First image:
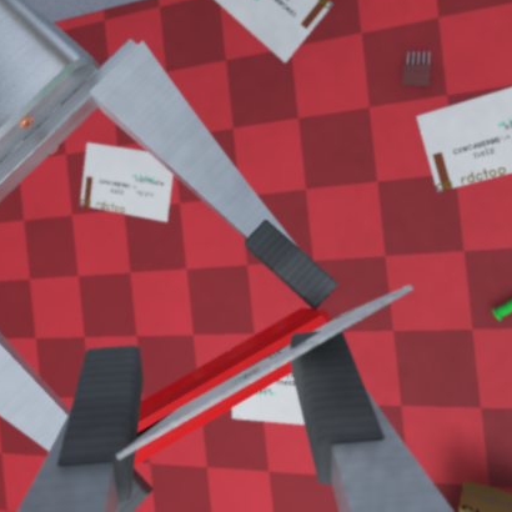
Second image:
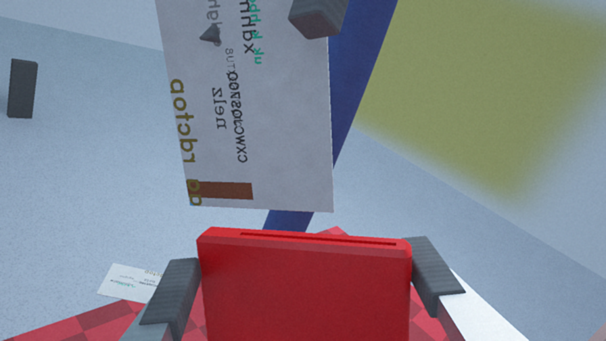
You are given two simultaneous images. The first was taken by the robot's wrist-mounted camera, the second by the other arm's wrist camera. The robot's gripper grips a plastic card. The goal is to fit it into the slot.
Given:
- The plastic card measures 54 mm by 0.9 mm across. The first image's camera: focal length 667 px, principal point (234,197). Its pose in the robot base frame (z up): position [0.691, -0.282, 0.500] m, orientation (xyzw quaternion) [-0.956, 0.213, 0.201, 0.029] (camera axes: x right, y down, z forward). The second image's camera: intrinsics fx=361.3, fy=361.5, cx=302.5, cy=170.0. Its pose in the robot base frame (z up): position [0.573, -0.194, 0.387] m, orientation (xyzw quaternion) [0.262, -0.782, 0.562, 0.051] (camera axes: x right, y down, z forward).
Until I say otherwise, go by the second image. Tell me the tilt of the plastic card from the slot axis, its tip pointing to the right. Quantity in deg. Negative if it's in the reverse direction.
+2
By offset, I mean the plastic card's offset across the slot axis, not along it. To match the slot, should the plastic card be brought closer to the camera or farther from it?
Closer
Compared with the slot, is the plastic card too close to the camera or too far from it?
Too far
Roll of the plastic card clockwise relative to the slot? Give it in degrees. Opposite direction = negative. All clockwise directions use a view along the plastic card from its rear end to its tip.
+1
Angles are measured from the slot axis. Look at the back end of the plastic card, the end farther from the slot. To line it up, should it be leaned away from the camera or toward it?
Away
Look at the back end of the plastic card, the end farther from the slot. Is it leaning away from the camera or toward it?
Toward it
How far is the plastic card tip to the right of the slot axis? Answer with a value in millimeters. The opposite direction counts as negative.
-18.9
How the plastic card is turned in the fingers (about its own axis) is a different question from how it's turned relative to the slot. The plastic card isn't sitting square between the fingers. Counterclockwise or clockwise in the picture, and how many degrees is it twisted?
Counterclockwise, 25°
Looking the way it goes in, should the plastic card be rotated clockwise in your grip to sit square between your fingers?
Yes
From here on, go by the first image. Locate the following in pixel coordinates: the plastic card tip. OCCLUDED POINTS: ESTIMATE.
(261,362)
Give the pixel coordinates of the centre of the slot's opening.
(206,397)
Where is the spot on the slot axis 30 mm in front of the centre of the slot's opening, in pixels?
(201,413)
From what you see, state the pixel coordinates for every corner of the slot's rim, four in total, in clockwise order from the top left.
(121,442), (284,346), (288,353), (125,449)
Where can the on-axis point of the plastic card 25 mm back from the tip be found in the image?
(262,363)
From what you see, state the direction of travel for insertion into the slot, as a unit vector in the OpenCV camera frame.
[-0.01, 0.16, 0.99]
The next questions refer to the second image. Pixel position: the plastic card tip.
(258,208)
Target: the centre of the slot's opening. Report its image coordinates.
(314,238)
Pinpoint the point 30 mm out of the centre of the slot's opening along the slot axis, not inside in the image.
(311,154)
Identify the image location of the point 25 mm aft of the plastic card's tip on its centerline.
(250,139)
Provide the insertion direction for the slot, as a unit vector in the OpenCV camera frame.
[0.04, 0.97, 0.23]
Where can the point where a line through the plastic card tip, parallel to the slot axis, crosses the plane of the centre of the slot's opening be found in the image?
(260,236)
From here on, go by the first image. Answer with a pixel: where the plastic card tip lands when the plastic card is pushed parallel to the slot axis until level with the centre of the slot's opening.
(259,359)
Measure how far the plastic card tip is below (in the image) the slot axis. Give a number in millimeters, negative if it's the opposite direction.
-11.0
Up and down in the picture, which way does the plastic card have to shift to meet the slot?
Down
